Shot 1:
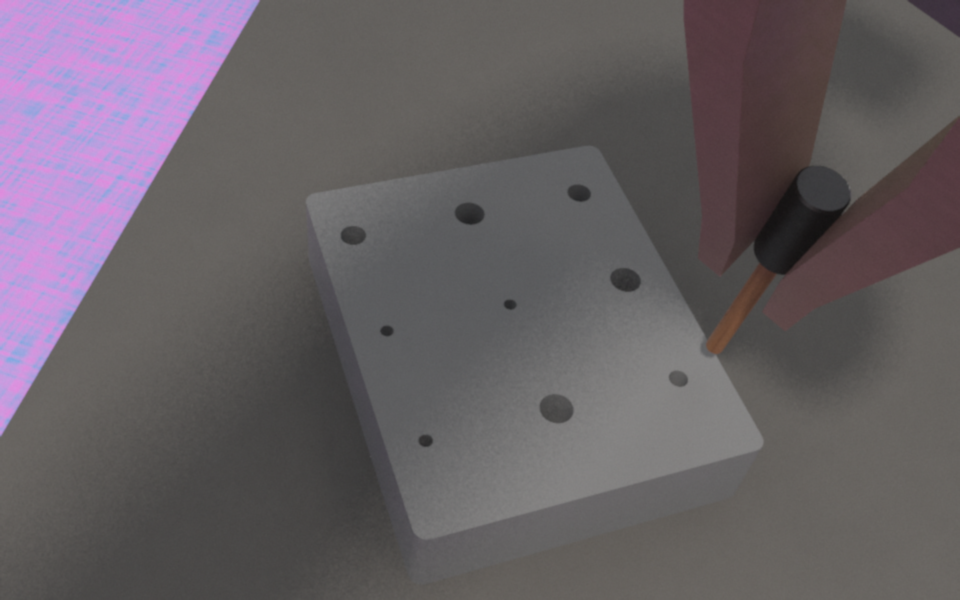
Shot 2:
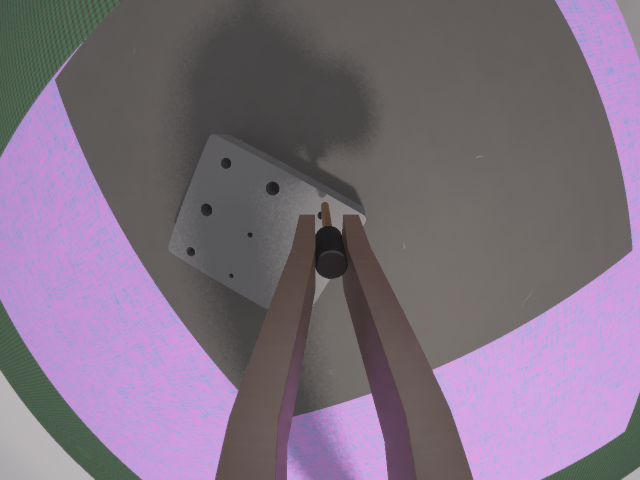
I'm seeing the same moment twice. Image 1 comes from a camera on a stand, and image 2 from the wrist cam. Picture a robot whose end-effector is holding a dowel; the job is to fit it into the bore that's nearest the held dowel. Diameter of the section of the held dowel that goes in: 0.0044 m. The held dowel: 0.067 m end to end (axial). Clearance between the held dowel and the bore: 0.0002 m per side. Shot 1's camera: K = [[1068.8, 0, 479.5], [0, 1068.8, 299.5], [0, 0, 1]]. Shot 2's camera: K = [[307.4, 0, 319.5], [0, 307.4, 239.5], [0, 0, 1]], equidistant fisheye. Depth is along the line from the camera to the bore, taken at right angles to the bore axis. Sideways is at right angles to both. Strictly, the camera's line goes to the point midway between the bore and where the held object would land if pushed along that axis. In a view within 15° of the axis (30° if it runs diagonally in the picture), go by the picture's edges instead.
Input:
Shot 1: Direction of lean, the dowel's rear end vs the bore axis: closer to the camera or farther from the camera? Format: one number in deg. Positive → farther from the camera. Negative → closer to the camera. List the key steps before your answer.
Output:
If it were straight, the dowel would be seen about 40° from end-on
It's seen about 32° from end-on
Its rear end leans 40 - 32 = 8° closer to the camera, so its tip points farther from the camera
Final answer: -8
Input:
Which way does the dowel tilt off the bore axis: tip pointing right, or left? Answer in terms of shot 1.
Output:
Left
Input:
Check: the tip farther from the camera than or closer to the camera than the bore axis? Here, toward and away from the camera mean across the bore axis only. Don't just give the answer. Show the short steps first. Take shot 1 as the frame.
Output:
Shot 1: tip at [714, 346], bore at [678, 378]
Shot 2: tip at [324, 205], bore at [321, 215]
Let g be the gap along the axis, d the offset away from shot 1's camera, and s the offset to the right in shot 1
s ≈ 4.8 mm
In shot 1 it looks 10.5 mm out along the axis: 0.61 g + 0.79 d - 0.01 s = 10.5
In shot 2 it looks -5.6 mm out along the axis: 0.25 g - 0.73 d - 0.63 s = -5.6
Solving: g = 8.8 mm, d = 6.5 mm
Final answer: Farther
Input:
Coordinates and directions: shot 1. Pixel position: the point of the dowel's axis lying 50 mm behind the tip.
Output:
[789, 236]
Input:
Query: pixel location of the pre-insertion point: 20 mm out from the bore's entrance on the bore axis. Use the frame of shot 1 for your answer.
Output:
[699, 329]
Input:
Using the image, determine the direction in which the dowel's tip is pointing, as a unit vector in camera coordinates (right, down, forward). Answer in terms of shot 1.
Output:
[-0.11, 0.48, 0.87]
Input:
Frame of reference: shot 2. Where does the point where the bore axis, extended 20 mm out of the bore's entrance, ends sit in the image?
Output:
[317, 224]
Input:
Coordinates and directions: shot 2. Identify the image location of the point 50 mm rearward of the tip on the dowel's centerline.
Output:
[329, 244]
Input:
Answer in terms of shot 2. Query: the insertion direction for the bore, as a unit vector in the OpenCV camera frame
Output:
[0.11, -0.30, 0.95]
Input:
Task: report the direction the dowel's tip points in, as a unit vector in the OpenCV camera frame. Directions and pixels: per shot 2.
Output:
[-0.02, -0.41, 0.91]
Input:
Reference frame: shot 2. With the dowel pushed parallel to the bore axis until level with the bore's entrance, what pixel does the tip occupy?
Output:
[326, 202]
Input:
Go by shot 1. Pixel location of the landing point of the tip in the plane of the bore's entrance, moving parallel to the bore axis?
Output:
[704, 367]
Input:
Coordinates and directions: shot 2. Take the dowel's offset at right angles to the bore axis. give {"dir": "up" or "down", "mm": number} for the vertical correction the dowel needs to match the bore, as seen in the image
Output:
{"dir": "down", "mm": 7.7}
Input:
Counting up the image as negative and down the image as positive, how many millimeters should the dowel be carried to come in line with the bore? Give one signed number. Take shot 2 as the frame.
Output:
+7.7 mm
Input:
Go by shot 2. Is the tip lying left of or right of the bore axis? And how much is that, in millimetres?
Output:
Right, 2.6 mm
